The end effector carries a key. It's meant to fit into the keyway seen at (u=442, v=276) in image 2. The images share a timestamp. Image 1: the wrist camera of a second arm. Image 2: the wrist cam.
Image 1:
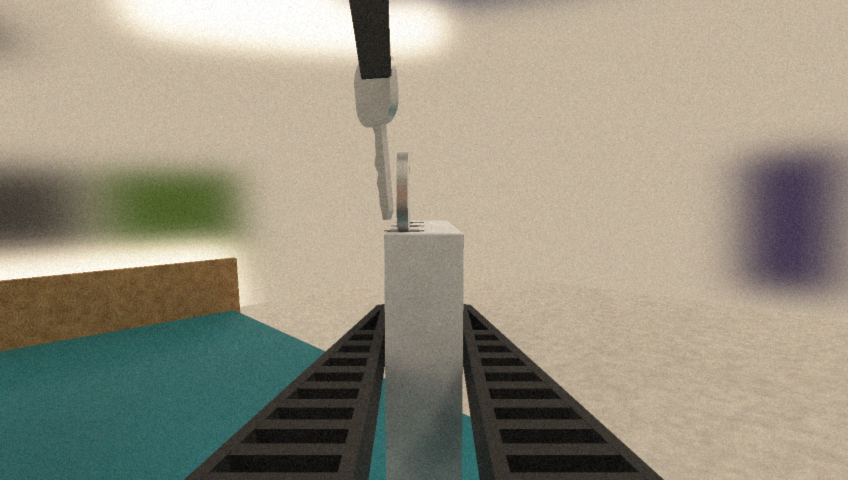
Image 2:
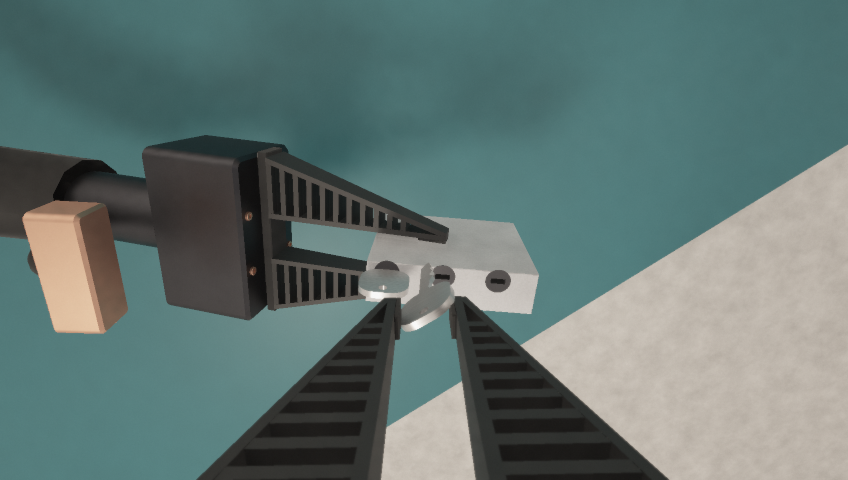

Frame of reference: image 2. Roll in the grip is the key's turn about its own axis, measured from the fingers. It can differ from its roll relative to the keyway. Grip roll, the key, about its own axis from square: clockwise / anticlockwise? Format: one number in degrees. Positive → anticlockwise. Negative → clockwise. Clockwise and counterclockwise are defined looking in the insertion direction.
+31
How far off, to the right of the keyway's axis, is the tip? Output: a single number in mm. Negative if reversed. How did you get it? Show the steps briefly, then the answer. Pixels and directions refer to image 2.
Tip at (428, 265), keyway at (442, 276)
Gap along the axis ≈ 2.6 mm
Pushed straight in, it lands at (428, 262)
Its miss has a component of 14.0 px to the left
Scale that way ≈ 2.03 px/mm
Offset = 14.0 / 2.03 = 6.9 mm
Answer: -6.9
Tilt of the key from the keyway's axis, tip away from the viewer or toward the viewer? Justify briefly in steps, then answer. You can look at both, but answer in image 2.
Tip at (428, 265)
50 mm back along its center line: (426, 312)
If it were straight, that would be at (426, 322)
The difference has a component of 9.5 px toward the viewer
At about 2.3 px/mm, that's 9.5 / 2.3 = 4.1 mm
Its rear end leans asin(4.1 / 50) = 5° that way, so its tip points away from the viewer
Answer: Away
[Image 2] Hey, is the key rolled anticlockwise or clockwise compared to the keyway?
Anticlockwise
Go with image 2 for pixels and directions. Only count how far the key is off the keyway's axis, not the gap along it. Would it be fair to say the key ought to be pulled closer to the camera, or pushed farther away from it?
pushed
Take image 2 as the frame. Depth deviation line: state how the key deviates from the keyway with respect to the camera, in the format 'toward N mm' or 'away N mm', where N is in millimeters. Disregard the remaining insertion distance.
toward 7.6 mm
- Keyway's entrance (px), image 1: (407, 225)
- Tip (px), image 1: (386, 219)
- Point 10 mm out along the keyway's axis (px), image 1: (407, 198)
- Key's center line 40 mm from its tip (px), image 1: (376, 103)
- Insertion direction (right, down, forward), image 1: [0.00, 1.00, 0.09]
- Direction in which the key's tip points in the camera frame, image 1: [0.08, 0.99, 0.10]
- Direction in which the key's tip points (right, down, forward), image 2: [0.03, -0.30, 0.95]
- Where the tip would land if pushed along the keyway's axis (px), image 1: (386, 227)
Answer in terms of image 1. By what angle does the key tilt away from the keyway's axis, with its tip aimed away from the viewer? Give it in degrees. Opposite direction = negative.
0
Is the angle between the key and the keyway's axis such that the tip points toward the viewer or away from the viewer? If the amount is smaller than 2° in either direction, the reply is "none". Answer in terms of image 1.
none
